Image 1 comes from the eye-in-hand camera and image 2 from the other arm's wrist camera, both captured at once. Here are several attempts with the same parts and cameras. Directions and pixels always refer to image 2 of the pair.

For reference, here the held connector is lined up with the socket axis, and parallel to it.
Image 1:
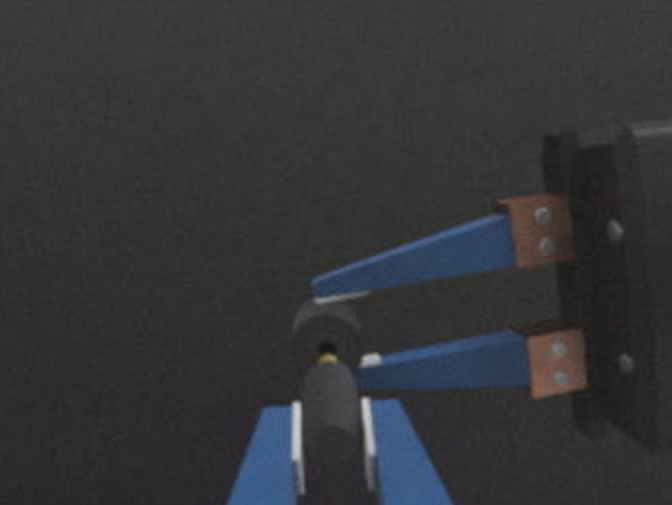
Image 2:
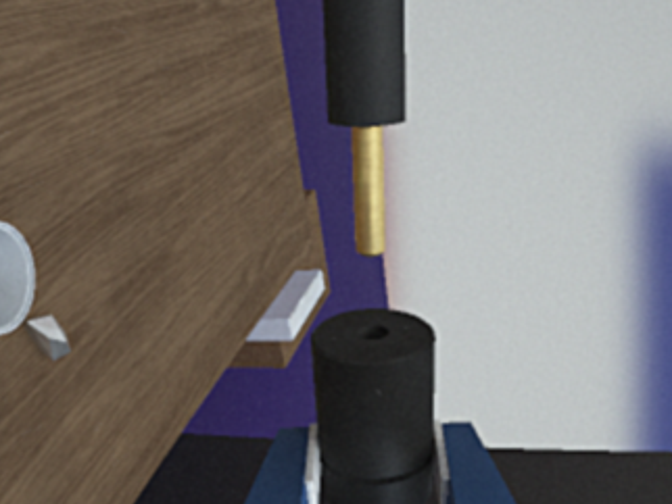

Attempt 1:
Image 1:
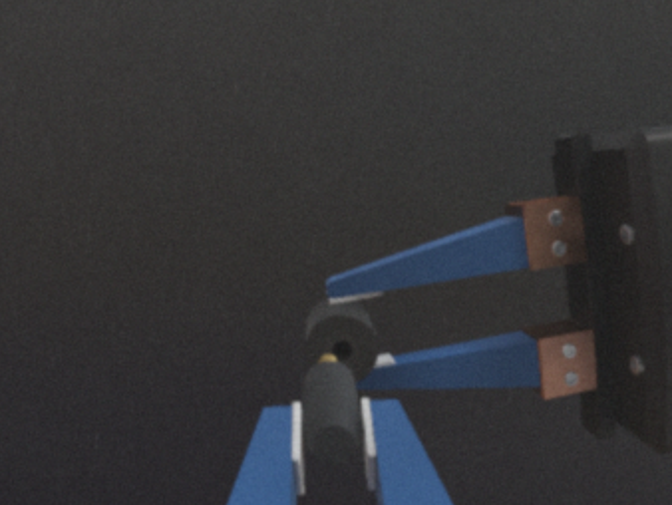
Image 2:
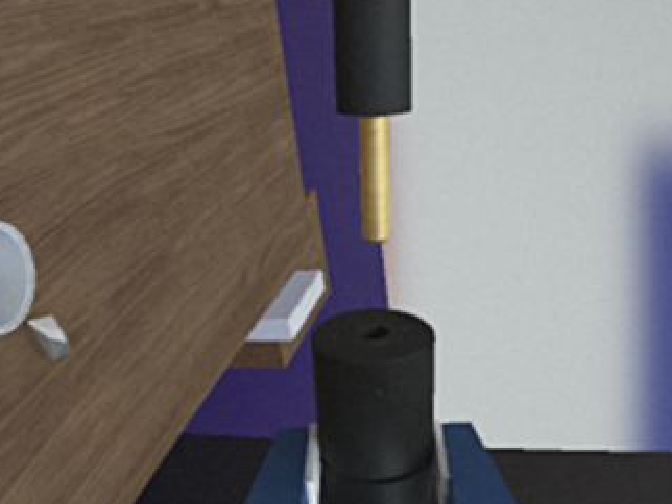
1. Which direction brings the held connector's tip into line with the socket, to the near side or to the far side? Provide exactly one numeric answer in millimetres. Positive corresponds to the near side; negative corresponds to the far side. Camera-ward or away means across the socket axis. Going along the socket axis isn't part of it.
3
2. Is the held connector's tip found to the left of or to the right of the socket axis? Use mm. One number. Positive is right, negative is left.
1
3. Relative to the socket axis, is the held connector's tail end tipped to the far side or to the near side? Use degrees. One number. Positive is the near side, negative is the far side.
0
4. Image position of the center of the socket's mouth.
(372, 332)
